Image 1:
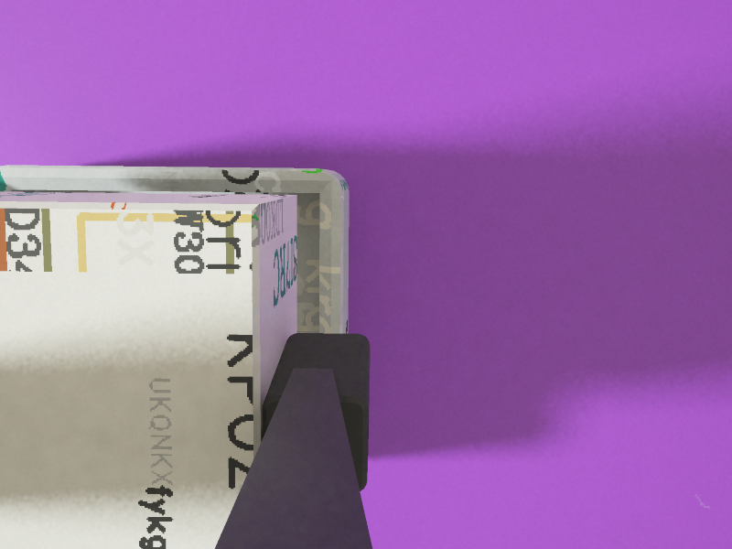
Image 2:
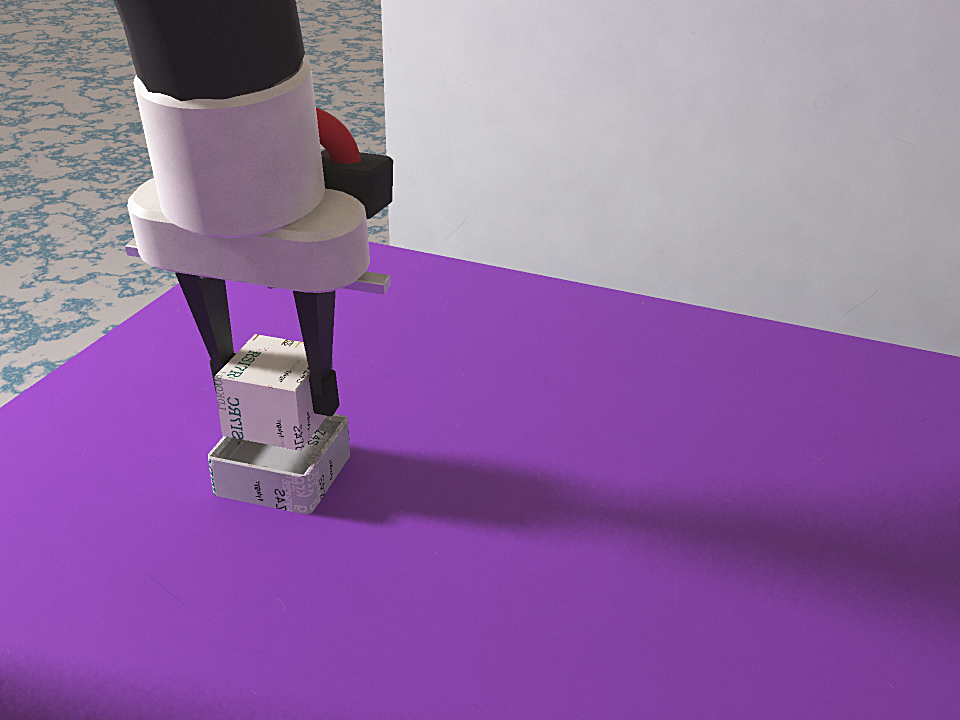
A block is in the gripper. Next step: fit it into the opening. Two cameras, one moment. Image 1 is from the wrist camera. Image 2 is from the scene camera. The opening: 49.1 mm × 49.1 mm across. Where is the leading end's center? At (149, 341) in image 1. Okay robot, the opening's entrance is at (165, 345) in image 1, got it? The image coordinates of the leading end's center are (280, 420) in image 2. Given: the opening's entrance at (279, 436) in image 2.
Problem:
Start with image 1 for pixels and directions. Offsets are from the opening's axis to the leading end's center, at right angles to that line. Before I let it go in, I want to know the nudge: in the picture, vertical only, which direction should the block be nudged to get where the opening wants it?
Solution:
Down
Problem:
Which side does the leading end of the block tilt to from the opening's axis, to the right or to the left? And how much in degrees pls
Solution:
0°
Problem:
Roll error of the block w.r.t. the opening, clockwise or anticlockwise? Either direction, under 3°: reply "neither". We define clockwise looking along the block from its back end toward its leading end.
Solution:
neither
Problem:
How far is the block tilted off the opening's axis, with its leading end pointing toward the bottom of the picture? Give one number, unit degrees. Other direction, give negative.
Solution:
0
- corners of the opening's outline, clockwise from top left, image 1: (5, 189), (318, 193), (317, 494), (19, 490)
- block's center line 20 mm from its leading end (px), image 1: (101, 376)
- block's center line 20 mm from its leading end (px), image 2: (277, 388)
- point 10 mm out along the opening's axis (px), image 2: (278, 420)
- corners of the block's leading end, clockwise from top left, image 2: (261, 392), (334, 405), (300, 450), (224, 436)
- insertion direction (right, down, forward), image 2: [-0.01, 0.85, 0.52]
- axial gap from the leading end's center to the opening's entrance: 8 mm
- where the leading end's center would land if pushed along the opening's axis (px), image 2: (281, 433)
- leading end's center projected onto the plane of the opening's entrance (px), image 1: (165, 330)
